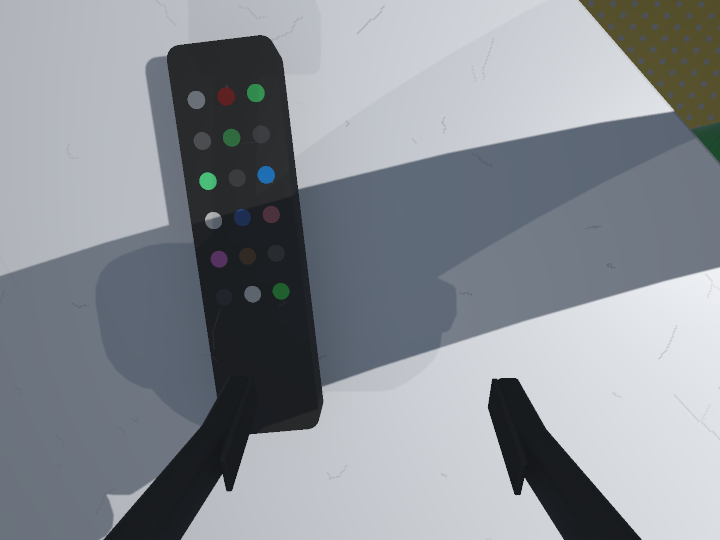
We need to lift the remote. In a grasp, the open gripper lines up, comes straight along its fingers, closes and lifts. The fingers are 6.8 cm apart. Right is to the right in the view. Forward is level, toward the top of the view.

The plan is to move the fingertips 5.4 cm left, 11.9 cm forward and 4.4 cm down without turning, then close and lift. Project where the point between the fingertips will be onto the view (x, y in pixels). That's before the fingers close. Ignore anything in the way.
(223, 23)

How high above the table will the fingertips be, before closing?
3.3 cm

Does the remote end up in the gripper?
No
